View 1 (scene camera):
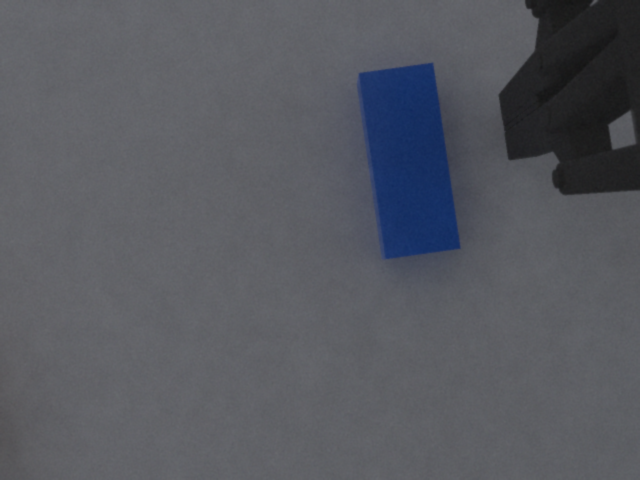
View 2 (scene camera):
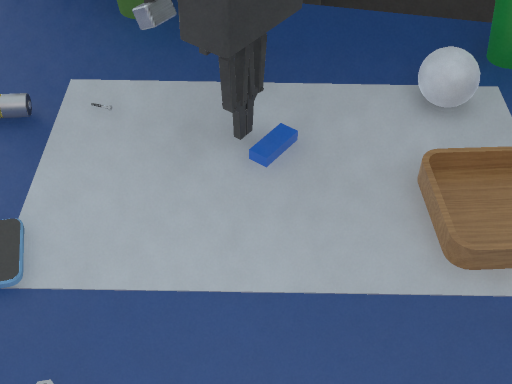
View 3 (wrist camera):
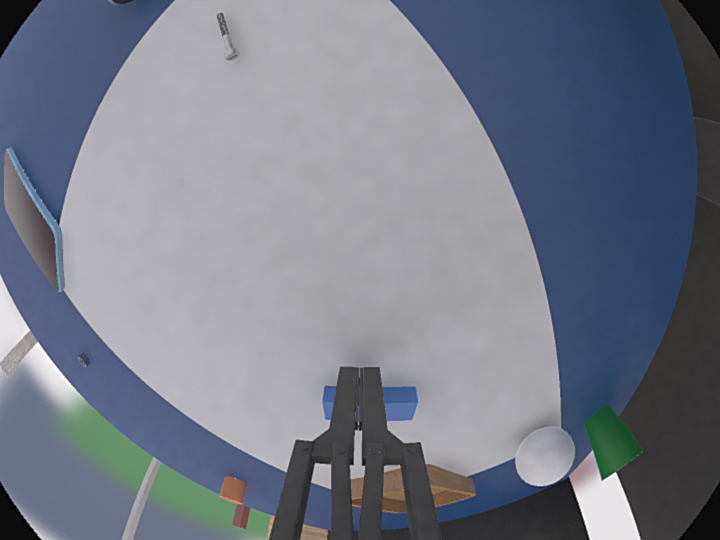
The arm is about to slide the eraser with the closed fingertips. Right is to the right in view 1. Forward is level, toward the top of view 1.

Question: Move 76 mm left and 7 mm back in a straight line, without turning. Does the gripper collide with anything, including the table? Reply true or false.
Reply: true
